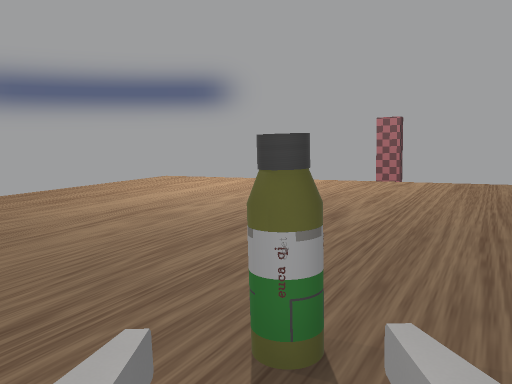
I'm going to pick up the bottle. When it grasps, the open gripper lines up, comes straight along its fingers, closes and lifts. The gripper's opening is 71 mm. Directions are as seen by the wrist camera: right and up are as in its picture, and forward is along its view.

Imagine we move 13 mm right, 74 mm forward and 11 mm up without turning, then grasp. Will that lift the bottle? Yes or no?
No
